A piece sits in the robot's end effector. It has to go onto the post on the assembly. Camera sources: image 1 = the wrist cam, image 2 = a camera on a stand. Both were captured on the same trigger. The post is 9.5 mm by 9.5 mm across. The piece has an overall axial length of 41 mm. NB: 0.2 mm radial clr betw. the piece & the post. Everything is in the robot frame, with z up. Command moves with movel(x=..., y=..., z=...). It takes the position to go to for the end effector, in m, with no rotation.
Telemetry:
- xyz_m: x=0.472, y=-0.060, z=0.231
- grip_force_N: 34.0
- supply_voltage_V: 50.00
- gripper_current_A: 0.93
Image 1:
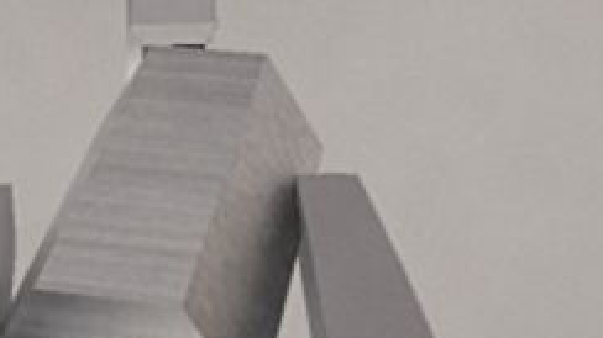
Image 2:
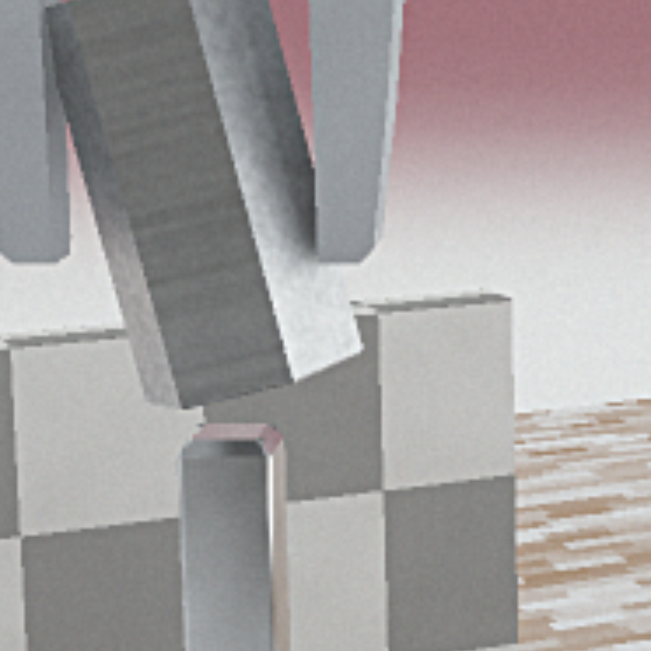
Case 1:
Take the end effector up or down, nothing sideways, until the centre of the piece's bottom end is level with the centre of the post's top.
movel(x=0.472, y=-0.060, z=0.225)
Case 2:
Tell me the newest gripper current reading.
0.93 A
